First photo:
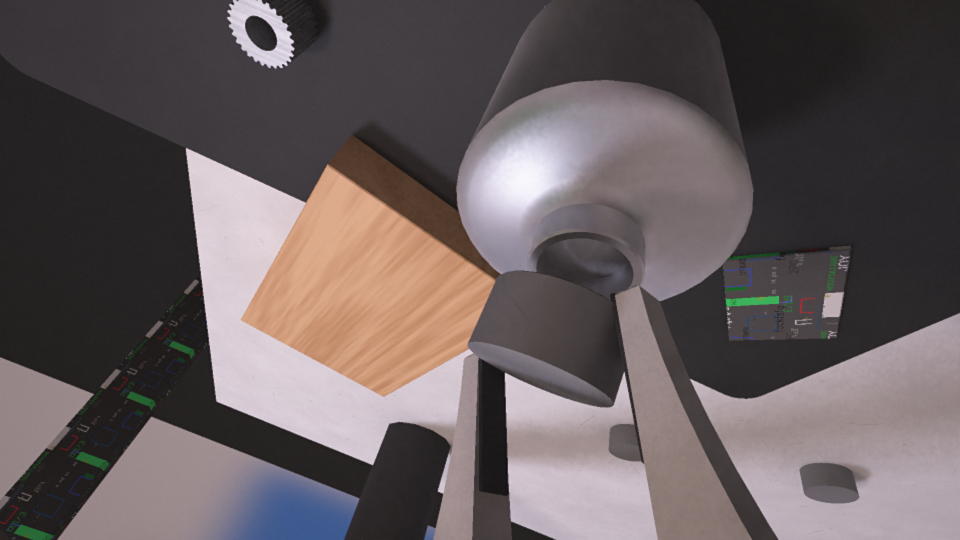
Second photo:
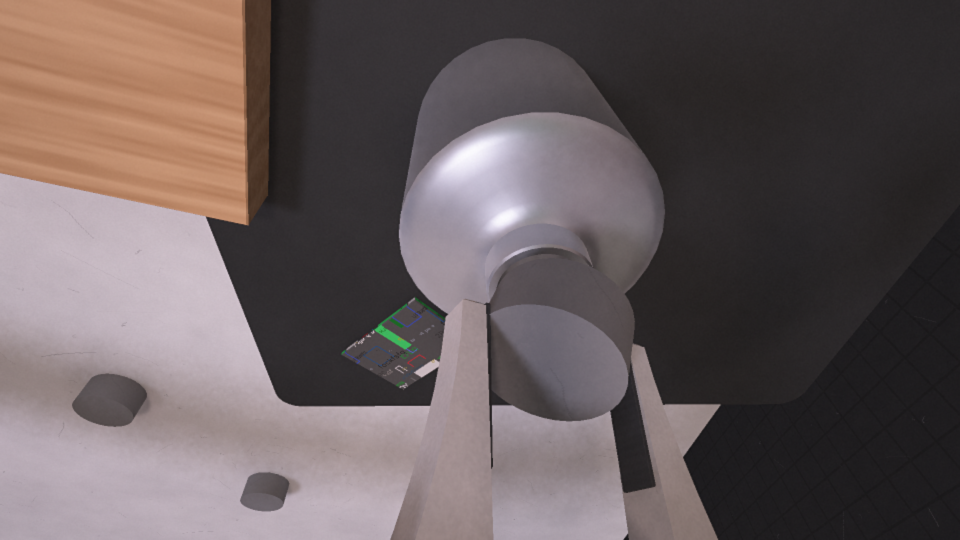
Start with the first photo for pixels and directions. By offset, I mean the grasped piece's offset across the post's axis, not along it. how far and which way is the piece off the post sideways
3.3 mm left
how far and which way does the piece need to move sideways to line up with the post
3.3 mm right
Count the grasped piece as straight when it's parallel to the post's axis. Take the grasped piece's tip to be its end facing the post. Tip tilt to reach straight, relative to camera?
19° away from the camera.
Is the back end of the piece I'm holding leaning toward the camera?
No.
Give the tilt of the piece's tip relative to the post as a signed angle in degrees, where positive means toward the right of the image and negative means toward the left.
+11°
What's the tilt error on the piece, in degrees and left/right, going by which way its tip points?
11° right
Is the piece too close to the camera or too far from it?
Too close
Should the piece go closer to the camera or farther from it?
Farther
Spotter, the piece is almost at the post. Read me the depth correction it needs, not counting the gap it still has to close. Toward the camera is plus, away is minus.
-3.6 mm
